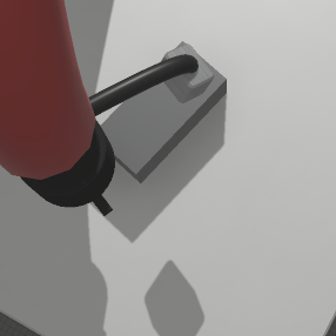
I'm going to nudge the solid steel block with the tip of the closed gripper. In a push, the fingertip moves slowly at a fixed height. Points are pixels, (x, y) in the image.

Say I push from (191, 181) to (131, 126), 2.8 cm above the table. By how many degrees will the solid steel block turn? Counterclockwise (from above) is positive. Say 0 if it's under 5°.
-37
